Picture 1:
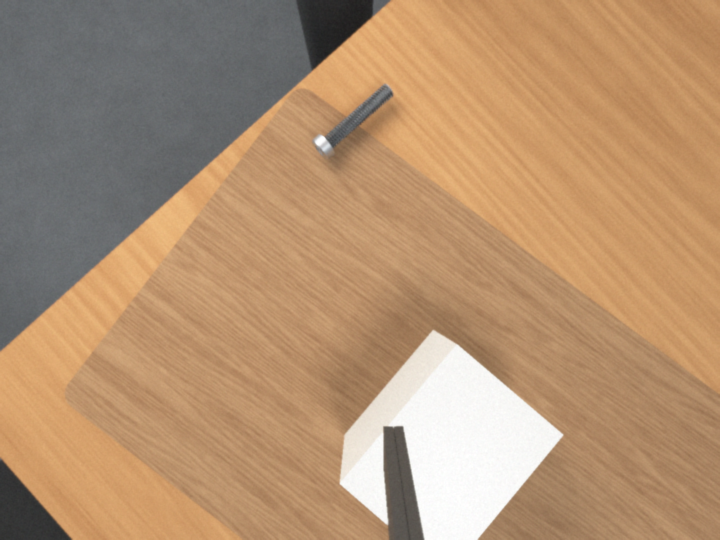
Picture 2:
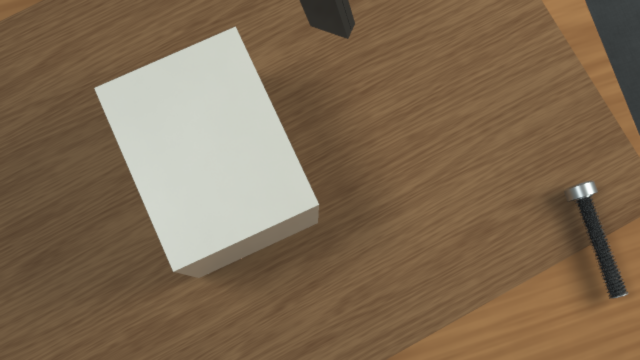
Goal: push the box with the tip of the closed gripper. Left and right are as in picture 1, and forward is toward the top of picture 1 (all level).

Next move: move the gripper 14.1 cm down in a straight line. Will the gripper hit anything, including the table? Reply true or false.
false
